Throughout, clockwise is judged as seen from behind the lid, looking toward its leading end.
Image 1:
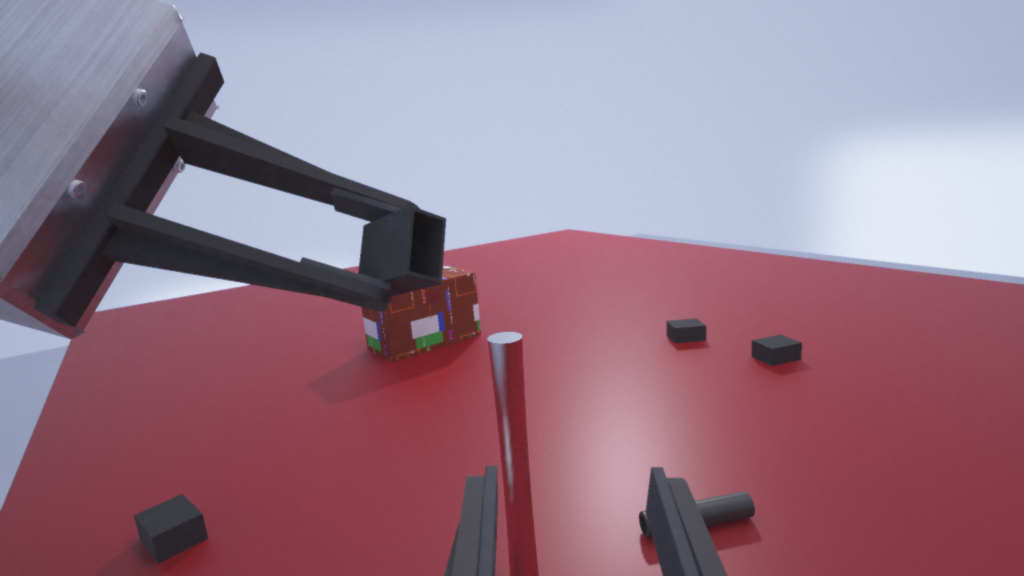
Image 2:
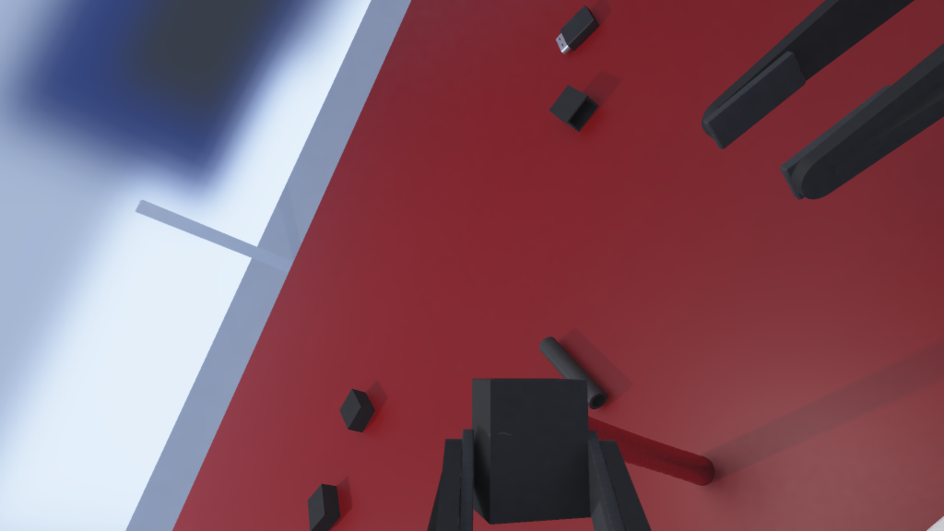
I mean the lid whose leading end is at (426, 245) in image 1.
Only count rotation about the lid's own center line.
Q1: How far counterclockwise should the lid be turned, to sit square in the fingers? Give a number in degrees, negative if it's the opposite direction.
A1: 15.9
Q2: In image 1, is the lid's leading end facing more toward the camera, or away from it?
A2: Toward
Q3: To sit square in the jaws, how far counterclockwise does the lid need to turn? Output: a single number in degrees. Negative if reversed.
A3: 15.9
